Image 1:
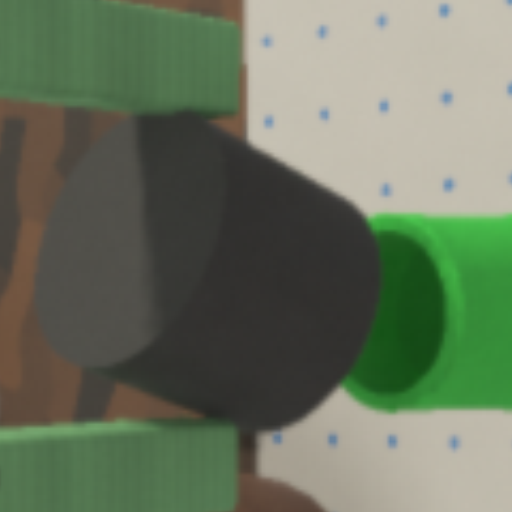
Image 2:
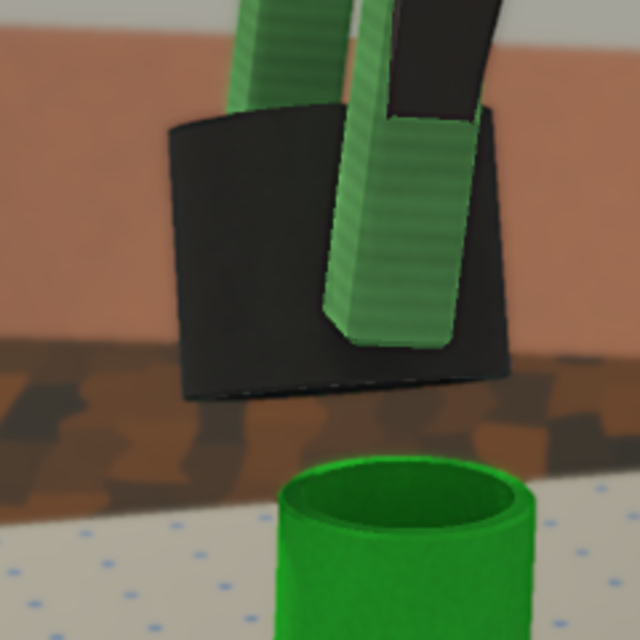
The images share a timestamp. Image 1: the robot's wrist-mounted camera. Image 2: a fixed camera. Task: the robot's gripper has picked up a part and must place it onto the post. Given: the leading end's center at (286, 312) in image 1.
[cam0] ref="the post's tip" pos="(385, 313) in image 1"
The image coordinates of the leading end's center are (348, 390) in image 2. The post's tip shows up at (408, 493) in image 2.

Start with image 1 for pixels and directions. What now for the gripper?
Tilt the part's rear end 20 degrees toward the bottom of the picture, pivoting on its leading end. Shift the part 4.6 mm toward the viewer. Then slide it straight on.
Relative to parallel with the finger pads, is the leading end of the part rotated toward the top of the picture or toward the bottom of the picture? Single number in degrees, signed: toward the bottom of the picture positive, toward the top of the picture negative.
19
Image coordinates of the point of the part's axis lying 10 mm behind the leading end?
(205, 272)
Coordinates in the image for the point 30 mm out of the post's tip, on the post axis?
(120, 313)
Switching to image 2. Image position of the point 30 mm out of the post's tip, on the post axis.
(423, 76)
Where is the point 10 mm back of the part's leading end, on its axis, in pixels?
(338, 246)
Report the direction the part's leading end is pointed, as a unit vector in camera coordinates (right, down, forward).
[0.08, 0.99, -0.13]
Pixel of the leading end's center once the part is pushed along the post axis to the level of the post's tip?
(344, 498)
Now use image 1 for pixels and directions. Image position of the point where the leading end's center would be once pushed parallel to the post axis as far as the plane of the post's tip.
(349, 312)
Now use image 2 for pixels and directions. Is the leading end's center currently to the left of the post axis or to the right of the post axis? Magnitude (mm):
left, 4.4 mm
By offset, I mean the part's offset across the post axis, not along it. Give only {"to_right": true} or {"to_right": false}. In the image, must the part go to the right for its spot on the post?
{"to_right": true}
